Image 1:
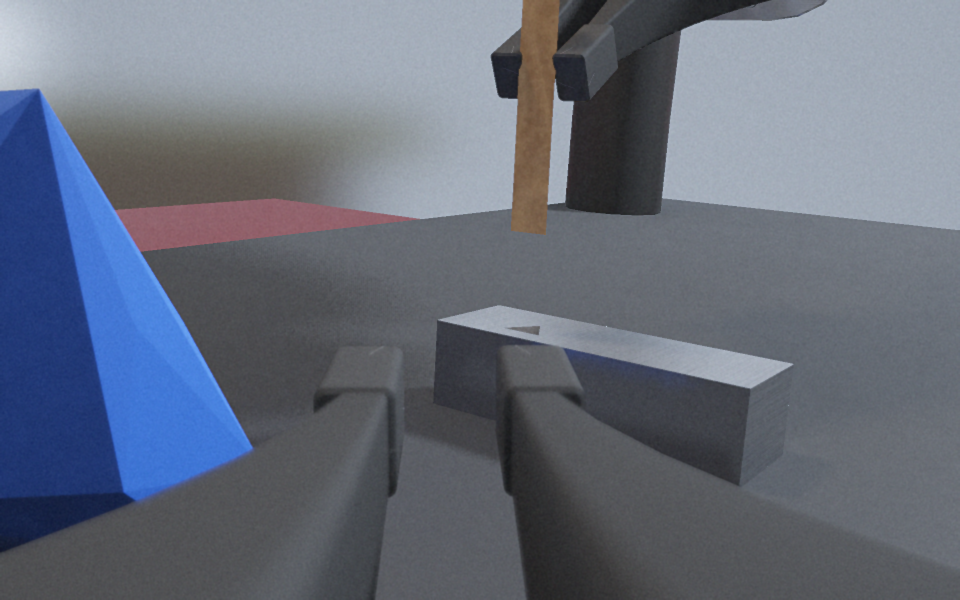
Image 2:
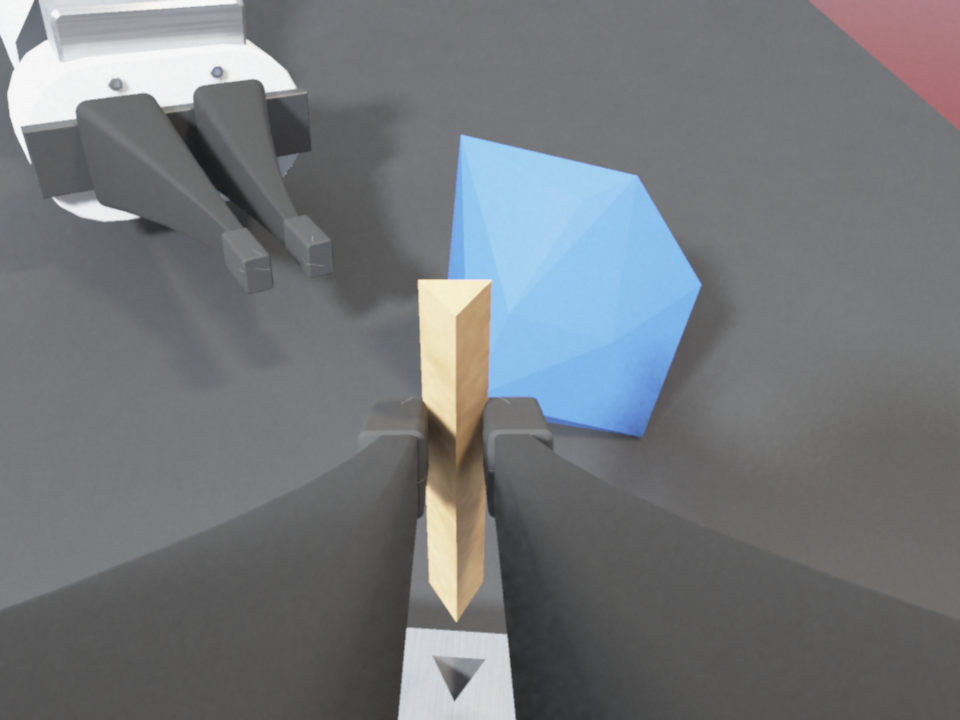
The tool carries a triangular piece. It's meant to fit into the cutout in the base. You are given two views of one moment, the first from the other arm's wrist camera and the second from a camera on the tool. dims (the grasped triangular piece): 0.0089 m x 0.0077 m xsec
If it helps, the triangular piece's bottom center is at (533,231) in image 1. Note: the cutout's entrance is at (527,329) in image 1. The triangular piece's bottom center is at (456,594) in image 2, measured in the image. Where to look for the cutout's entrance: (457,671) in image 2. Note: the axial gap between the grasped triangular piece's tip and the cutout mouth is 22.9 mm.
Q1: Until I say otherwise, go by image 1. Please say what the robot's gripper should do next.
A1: Twist the triangular piece 6 degrees clockwise, as seen from its tail end. Then push it straight in.
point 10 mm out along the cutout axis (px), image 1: (529,287)
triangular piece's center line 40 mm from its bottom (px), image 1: (543,51)
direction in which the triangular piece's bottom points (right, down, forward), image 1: [-0.04, 0.98, 0.20]
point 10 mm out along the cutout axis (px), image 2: (456,640)
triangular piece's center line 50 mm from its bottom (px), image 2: (455,350)
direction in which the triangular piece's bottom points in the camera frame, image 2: [-0.02, 0.79, 0.61]
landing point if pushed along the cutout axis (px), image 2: (457,671)
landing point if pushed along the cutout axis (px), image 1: (526,329)
